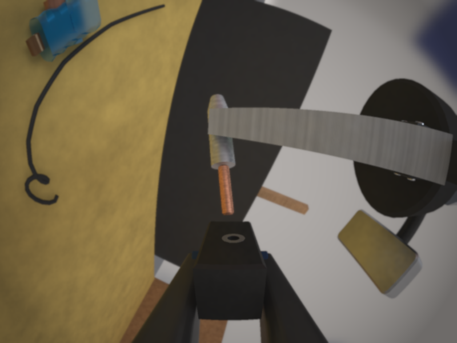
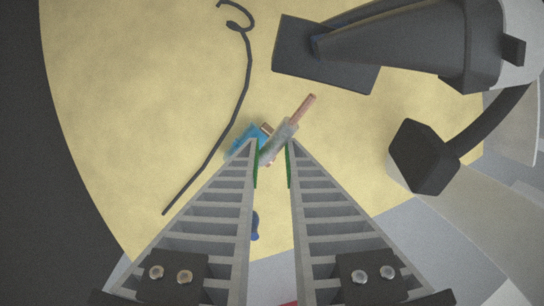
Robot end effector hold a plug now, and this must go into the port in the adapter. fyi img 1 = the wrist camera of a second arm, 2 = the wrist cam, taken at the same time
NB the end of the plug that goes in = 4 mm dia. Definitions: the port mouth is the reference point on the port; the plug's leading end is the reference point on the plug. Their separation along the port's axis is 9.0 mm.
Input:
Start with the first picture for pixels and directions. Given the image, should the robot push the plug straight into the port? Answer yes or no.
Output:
No. Swing the plug's rear end 6° right and 18° to the near side, pivoting on its leading end. Move the plug 2 mm right. Then guide it straight in.
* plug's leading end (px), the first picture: (228, 214)
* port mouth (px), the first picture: (233, 238)
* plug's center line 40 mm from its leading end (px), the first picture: (218, 115)
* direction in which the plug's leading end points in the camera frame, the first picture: [0.10, 0.95, -0.29]
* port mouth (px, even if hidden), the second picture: (320, 77)
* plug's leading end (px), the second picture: (313, 95)
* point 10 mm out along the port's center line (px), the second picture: (313, 98)
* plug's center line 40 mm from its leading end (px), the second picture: (268, 151)
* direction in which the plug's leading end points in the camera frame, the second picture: [0.50, -0.62, -0.60]
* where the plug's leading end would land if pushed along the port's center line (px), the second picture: (319, 76)
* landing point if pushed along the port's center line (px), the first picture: (228, 238)
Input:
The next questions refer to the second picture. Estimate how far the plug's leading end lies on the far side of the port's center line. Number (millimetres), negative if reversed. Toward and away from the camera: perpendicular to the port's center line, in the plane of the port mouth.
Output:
2
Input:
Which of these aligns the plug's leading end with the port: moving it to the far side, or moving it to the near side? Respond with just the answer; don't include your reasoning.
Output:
near side
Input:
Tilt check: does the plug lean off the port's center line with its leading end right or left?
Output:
right
